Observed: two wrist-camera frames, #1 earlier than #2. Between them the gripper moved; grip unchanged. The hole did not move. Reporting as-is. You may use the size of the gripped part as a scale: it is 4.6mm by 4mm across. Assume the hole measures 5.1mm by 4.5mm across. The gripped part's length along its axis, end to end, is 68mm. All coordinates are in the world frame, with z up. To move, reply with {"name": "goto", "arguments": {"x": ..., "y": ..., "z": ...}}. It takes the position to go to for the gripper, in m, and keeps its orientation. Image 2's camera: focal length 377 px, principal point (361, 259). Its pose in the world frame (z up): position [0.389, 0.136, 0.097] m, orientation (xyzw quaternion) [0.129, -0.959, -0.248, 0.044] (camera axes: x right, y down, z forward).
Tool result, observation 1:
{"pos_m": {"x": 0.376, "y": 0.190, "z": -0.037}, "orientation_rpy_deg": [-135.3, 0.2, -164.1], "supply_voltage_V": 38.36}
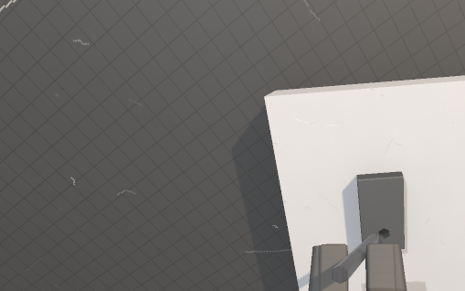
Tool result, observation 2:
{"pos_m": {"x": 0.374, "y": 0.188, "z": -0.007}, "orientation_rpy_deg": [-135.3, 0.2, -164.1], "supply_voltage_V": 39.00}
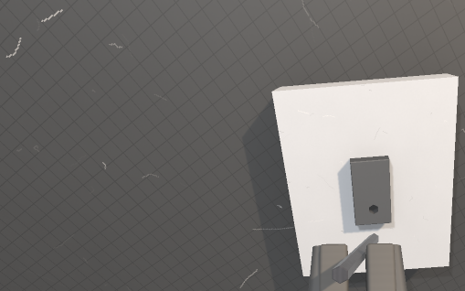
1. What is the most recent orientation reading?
[-135.3, 0.2, -164.1]
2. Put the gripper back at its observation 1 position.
{"name": "goto", "arguments": {"x": 0.376, "y": 0.190, "z": -0.037}}
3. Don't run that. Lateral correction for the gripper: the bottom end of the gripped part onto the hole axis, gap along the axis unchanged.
{"name": "goto", "arguments": {"x": 0.372, "y": 0.188, "z": -0.007}}
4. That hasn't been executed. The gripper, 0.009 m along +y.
{"name": "goto", "arguments": {"x": 0.374, "y": 0.197, "z": -0.007}}
